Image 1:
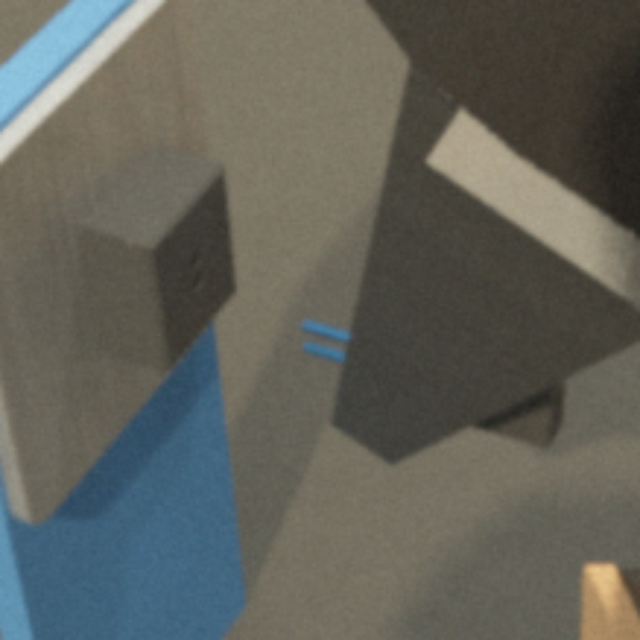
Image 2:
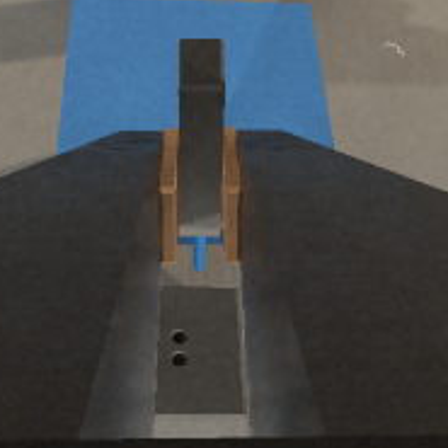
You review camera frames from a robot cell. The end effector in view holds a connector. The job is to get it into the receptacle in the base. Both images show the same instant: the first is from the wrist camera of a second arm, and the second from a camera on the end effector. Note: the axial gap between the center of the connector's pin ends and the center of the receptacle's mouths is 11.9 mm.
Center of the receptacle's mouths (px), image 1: x=197, y=271
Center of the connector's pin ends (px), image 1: x=305, y=336
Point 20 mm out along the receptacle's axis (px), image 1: x=393, y=337
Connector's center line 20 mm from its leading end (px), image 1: x=515, y=398
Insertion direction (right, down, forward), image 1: [-0.87, -0.32, 0.36]
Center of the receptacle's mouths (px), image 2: x=179, y=347
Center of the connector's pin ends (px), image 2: x=199, y=255
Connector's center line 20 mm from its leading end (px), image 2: x=201, y=97
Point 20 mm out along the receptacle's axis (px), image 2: x=190, y=213
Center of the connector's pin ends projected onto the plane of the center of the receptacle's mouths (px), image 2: x=192, y=330
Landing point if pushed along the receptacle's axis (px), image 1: x=191, y=296

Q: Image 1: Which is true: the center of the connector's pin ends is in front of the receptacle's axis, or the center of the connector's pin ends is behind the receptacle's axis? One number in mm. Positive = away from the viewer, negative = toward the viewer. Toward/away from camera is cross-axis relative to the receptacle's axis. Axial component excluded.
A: 0.6

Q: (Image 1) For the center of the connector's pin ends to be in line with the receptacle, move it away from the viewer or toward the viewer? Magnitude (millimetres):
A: Toward, 0.6 mm

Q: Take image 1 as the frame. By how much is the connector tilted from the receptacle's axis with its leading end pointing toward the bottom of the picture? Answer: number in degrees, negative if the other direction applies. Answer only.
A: 2.2

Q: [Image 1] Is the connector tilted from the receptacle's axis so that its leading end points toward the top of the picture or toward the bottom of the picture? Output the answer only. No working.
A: Down

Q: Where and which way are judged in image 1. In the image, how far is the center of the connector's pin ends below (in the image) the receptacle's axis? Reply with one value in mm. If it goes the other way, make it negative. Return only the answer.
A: 2.3

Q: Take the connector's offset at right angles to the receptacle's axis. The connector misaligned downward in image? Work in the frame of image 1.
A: Yes

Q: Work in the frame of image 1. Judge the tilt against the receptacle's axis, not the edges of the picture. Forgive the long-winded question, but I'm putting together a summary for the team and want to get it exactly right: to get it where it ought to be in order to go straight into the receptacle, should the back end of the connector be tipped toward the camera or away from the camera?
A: Toward

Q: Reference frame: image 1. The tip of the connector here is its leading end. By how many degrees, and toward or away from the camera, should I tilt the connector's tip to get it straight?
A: 1.9 degrees, away from the camera.

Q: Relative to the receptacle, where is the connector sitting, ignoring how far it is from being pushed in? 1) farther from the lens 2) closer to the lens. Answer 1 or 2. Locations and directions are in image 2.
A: 1

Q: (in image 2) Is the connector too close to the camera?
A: No.
